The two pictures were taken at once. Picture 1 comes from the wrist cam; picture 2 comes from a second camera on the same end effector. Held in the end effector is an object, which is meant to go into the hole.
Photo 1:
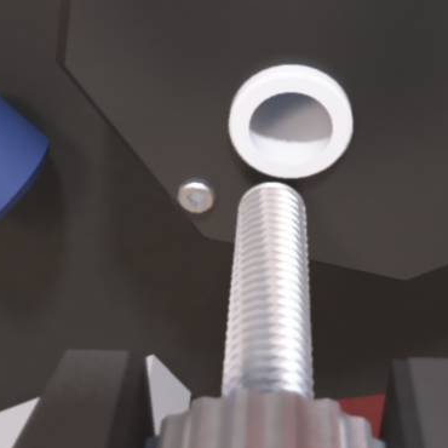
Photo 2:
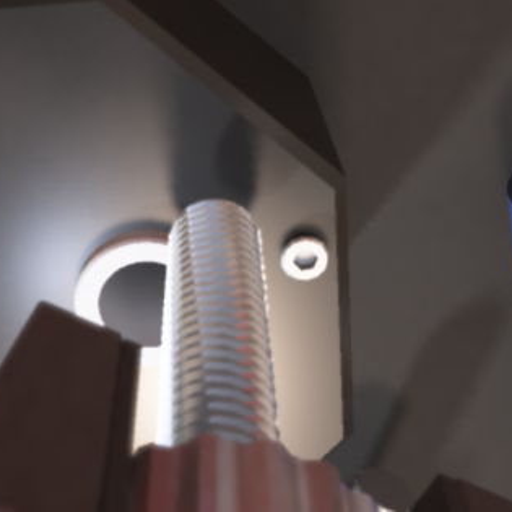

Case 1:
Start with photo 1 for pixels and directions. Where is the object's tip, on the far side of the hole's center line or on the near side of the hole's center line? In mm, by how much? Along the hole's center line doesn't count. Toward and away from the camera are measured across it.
Far side, 12 mm
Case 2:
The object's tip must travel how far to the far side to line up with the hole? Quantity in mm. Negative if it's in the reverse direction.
-12
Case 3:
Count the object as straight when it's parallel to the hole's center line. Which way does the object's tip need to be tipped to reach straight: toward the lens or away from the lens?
Toward the lens, by 2.9°.
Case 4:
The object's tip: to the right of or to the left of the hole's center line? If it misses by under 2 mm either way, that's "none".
Left
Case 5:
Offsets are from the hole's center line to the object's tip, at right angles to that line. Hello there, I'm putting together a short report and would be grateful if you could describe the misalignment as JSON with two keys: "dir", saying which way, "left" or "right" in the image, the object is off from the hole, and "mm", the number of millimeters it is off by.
{"dir": "left", "mm": 2}
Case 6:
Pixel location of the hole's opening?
[290, 129]
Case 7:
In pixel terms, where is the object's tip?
[271, 209]
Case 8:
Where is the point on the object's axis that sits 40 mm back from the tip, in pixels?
[266, 435]
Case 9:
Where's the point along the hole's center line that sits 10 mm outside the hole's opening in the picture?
[290, 171]
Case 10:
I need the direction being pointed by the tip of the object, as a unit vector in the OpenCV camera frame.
[0.01, -0.59, 0.80]
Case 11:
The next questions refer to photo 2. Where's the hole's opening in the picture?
[147, 305]
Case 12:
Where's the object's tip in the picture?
[214, 235]
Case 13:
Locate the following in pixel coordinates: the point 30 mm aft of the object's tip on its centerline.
[218, 427]
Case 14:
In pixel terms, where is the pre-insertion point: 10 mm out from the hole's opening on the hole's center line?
[144, 357]
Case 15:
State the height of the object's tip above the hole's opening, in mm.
2 mm
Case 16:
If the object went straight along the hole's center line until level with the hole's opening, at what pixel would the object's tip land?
[214, 227]
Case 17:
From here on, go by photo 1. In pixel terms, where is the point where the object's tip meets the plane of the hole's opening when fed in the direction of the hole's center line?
[272, 201]
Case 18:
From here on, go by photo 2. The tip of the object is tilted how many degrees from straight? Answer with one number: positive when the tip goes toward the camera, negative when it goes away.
+2.5°
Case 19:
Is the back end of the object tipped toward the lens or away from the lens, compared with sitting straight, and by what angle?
Away from the lens, 2.5°
